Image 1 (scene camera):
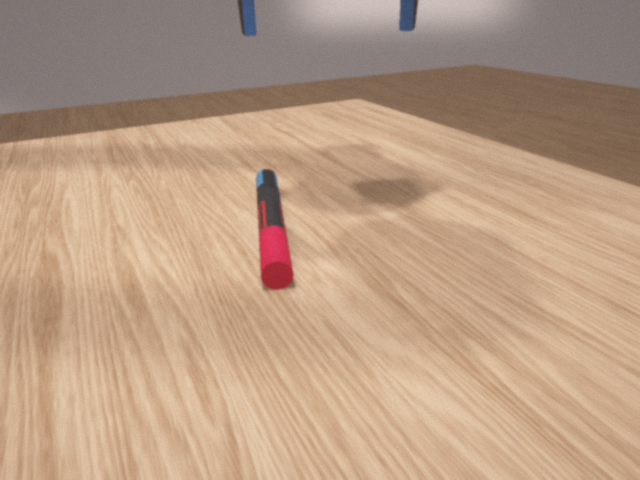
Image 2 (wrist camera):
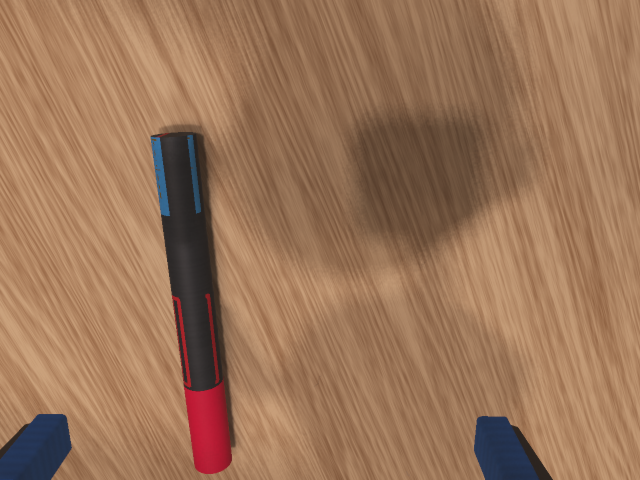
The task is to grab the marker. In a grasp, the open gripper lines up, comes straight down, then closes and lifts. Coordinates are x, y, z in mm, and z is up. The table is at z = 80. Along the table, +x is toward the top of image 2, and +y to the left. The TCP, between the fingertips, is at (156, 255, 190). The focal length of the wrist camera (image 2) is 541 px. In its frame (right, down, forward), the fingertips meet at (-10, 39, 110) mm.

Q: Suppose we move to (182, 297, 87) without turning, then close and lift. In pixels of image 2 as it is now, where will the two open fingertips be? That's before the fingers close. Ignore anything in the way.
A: (72, 194) and (293, 194)

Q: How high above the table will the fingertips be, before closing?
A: 7 mm

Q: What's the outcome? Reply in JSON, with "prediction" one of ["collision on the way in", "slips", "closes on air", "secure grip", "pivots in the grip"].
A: {"prediction": "secure grip"}
